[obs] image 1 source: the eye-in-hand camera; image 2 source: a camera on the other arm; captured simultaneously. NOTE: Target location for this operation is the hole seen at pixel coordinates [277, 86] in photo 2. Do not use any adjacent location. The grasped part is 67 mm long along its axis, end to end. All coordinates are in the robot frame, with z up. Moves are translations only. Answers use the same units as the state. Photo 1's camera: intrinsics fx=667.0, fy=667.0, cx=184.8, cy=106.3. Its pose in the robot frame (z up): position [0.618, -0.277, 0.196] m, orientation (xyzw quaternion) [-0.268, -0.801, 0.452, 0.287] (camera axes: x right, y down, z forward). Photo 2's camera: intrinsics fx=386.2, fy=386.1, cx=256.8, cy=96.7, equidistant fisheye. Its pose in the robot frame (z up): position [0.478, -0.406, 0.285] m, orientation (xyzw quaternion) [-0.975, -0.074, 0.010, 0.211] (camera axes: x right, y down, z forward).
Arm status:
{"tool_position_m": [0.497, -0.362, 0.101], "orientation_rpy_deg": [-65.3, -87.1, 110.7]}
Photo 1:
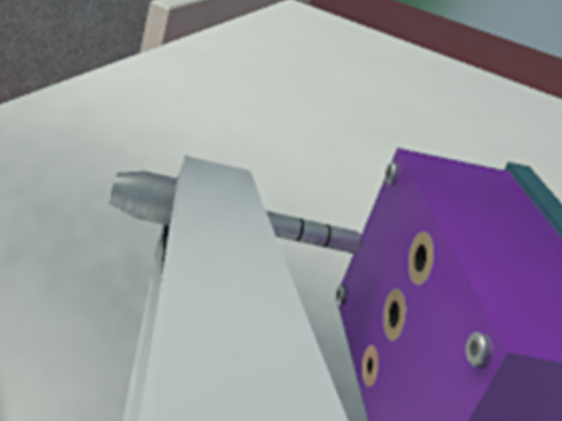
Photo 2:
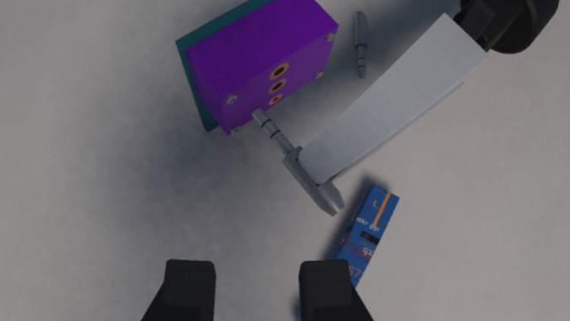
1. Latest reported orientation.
[-65.3, -87.1, 110.7]
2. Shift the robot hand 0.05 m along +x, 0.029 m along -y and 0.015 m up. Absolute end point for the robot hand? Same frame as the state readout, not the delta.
[0.547, -0.391, 0.116]
